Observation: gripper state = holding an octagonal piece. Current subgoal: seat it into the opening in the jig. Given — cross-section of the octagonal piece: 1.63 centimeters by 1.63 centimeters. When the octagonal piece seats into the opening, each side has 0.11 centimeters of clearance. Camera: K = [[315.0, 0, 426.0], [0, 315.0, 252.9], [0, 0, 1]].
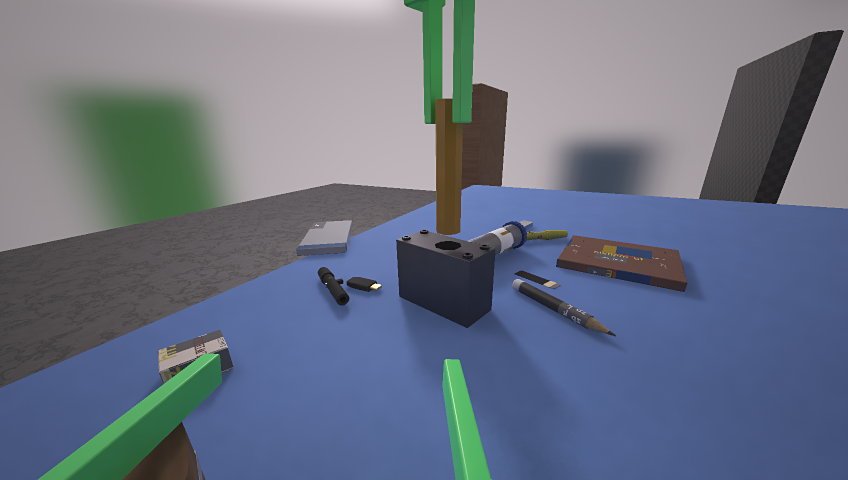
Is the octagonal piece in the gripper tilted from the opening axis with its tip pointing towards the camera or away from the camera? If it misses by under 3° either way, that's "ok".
ok
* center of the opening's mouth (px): [448, 245]
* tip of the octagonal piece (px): [448, 231]
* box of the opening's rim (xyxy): [434, 241, 461, 250]
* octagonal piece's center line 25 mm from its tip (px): [448, 195]
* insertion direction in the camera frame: [0.02, 0.93, 0.36]
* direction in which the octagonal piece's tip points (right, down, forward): [0.02, 0.93, 0.36]
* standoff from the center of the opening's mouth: 11 mm
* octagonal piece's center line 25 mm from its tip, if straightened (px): [448, 195]
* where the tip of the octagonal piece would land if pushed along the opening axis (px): [448, 245]
